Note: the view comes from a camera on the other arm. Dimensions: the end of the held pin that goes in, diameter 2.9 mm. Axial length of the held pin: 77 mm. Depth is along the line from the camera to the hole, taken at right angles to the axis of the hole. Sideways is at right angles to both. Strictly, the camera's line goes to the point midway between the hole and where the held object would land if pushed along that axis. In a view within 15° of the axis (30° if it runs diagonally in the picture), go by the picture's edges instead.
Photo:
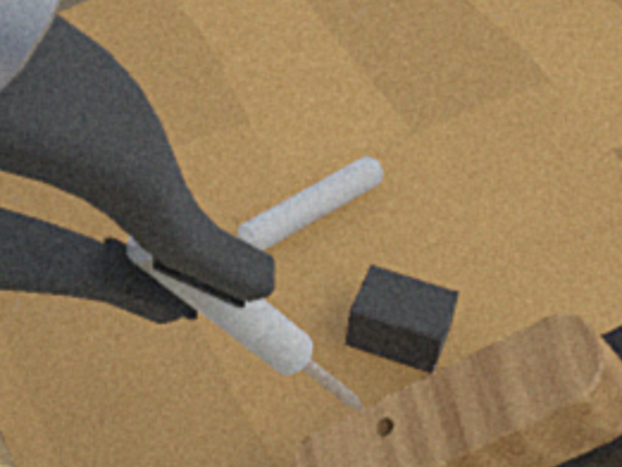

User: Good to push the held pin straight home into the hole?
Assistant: Yes. It's lined up and straight, so push it straight in.
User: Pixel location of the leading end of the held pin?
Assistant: [362, 409]
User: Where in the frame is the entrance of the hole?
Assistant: [384, 427]
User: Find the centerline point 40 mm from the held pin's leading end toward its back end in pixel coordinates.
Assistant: [260, 327]
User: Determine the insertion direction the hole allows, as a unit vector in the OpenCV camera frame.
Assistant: [0.55, 0.47, 0.69]
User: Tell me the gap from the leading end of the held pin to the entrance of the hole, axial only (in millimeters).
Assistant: 9.9 mm
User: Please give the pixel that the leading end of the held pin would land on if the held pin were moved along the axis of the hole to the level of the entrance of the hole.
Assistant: [384, 427]
